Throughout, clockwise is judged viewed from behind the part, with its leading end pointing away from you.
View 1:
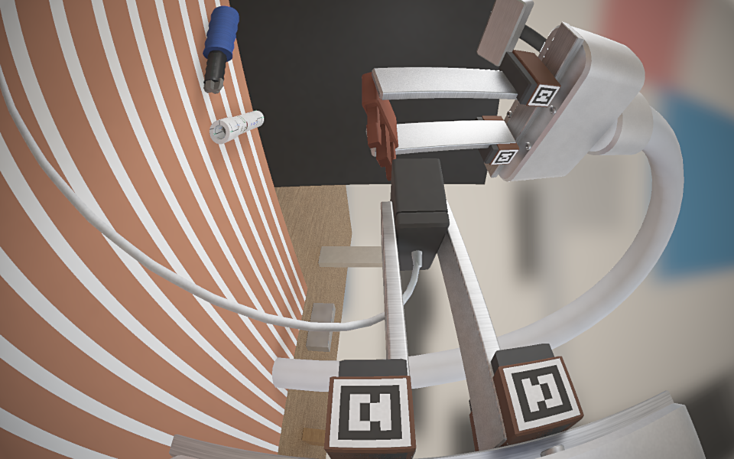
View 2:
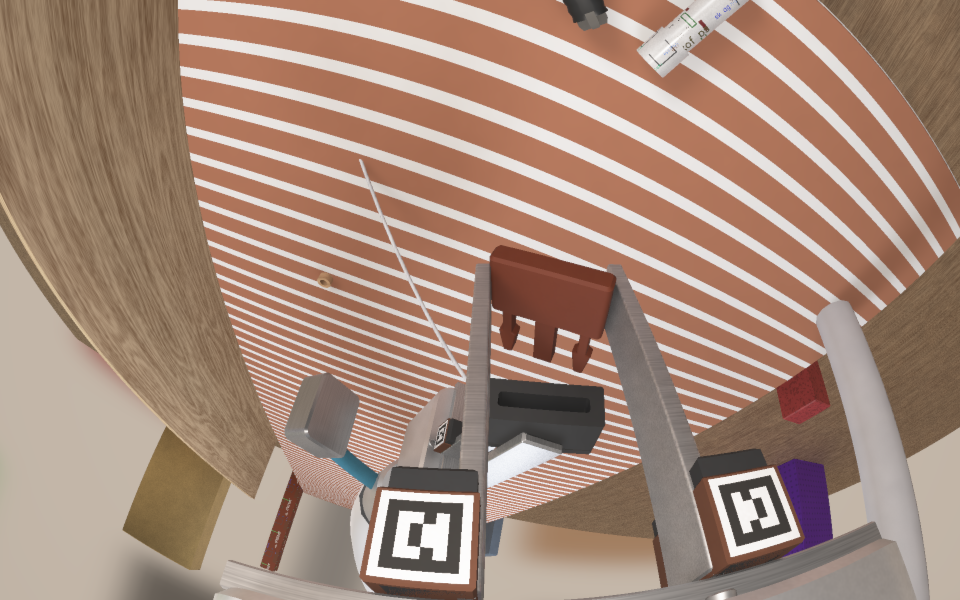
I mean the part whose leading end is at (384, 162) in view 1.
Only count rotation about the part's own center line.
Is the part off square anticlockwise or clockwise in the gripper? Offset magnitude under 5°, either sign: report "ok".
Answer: clockwise
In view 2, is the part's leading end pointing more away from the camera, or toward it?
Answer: away
